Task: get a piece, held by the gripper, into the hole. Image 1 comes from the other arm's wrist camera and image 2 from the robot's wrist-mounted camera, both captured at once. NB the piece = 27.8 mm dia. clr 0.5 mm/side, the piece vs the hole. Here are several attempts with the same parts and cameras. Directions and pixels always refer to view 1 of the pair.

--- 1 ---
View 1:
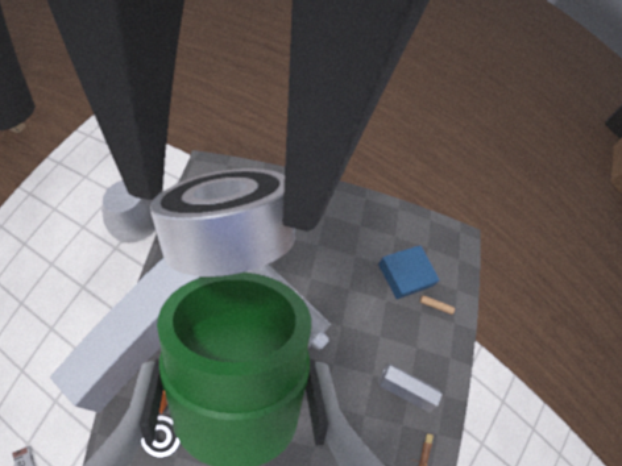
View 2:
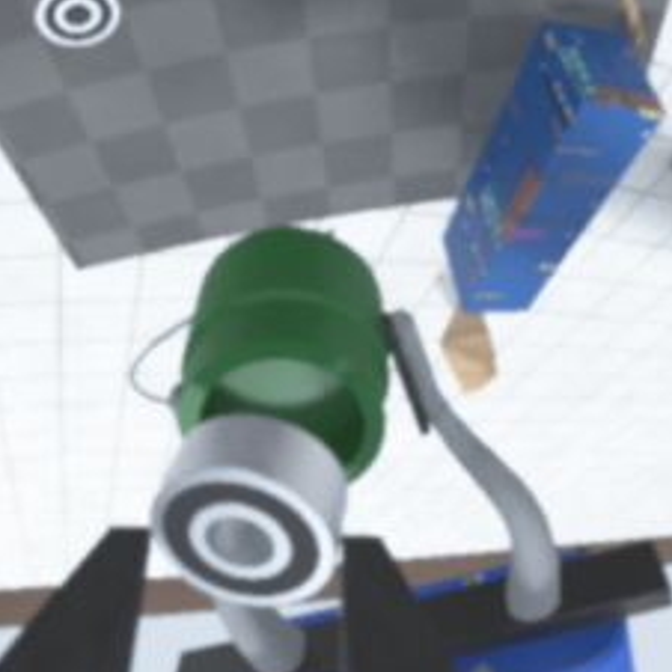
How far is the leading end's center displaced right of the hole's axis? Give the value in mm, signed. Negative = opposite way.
-1.1

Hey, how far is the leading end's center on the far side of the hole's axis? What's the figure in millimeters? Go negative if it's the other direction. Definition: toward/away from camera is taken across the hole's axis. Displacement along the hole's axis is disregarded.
3.9

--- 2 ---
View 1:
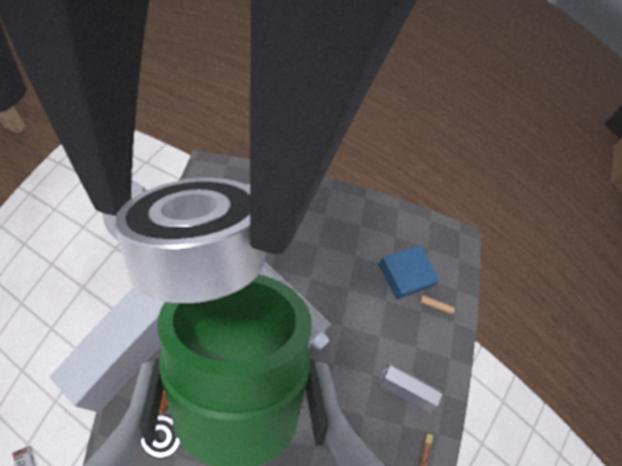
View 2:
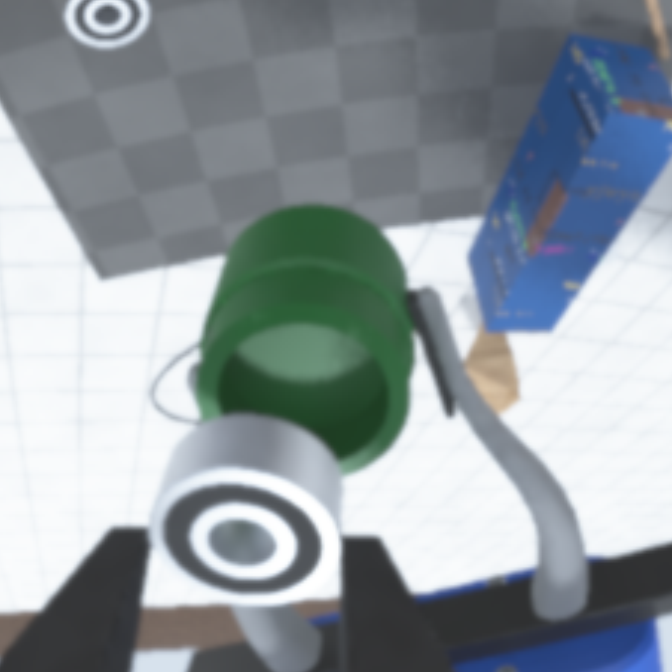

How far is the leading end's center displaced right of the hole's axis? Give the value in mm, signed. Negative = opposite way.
-7.8

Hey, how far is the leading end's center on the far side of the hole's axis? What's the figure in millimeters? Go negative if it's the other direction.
-1.1

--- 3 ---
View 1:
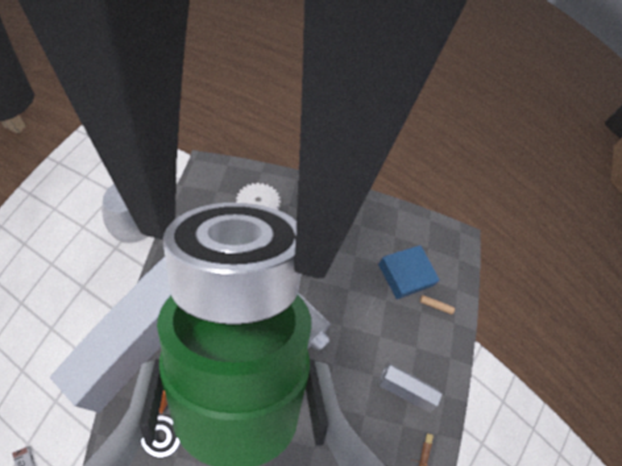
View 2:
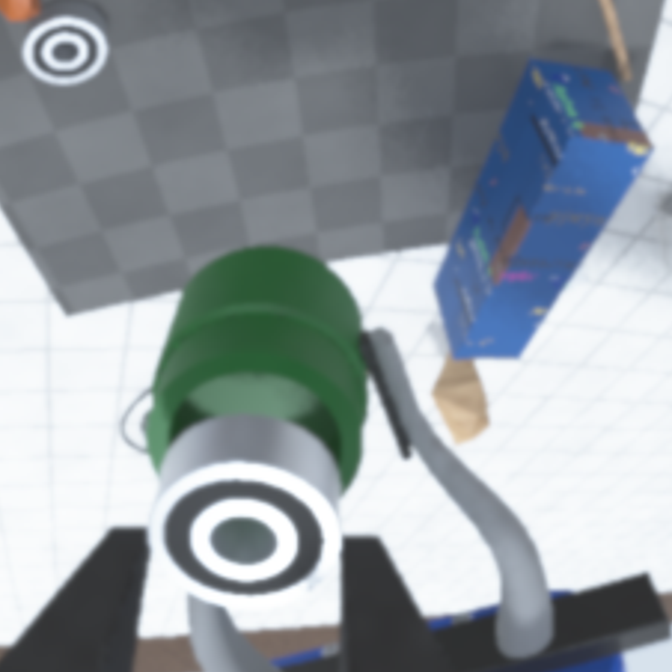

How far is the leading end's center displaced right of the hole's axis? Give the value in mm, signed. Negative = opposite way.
0.0

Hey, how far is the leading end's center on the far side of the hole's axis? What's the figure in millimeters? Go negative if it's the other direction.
0.0
